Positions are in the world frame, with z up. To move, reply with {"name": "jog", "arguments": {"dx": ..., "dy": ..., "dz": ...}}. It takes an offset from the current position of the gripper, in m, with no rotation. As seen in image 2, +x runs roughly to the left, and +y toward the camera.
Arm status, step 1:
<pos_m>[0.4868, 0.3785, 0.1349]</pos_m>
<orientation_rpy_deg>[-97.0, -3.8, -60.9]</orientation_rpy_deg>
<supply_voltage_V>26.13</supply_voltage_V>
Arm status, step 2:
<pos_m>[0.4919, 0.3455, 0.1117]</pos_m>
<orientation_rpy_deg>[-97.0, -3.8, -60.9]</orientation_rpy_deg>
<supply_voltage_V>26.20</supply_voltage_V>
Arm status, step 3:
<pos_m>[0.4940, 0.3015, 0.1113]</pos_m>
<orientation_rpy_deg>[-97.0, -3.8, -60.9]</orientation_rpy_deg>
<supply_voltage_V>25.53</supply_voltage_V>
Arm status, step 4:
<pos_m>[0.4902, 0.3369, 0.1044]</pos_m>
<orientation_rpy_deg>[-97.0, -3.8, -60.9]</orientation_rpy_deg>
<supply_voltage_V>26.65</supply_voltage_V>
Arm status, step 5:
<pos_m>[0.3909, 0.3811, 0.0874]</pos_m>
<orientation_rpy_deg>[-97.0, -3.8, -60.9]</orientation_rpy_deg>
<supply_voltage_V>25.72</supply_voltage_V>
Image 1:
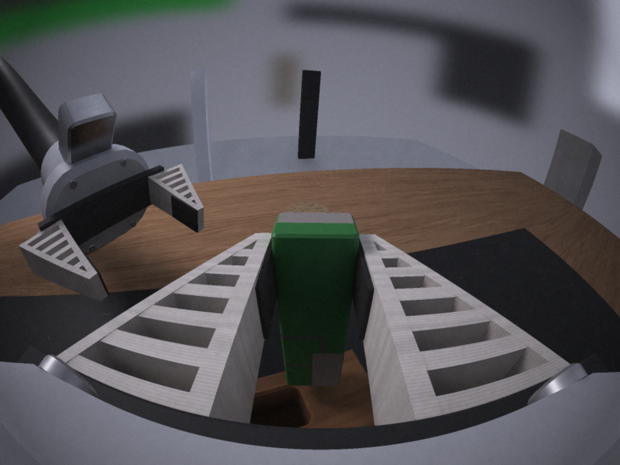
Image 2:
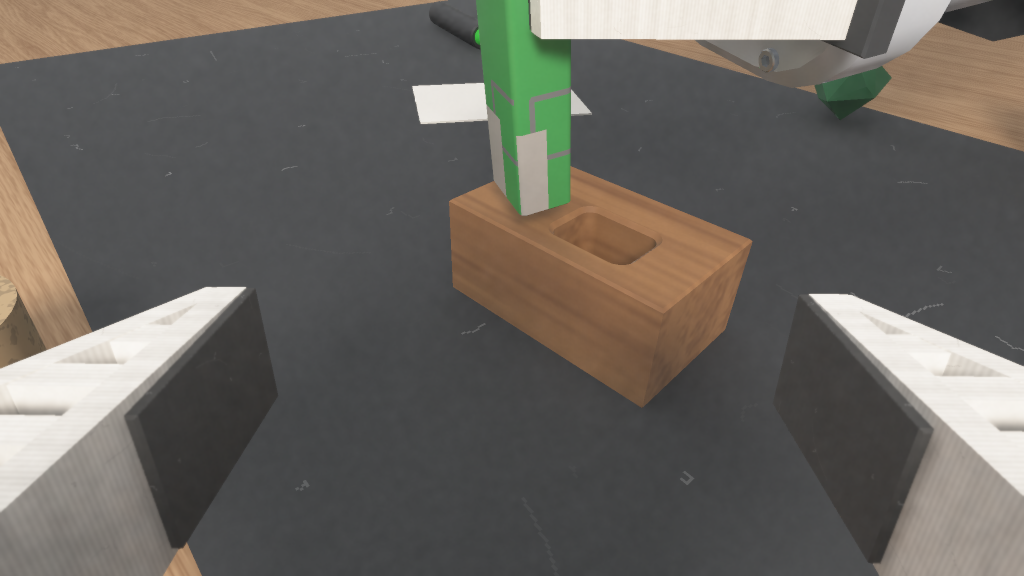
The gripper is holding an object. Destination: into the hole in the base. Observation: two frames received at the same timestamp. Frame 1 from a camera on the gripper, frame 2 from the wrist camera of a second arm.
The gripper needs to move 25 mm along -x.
{"name": "jog", "arguments": {"dx": -0.0250, "dy": 0.0000, "dz": 0.0000}}

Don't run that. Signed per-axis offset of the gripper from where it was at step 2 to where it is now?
[-0.1010, 0.0356, -0.0243]

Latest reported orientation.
[-97.0, -3.8, -60.9]

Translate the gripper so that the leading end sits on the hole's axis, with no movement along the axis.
{"name": "jog", "arguments": {"dx": -0.0193, "dy": 0.0039, "dz": 0.0000}}
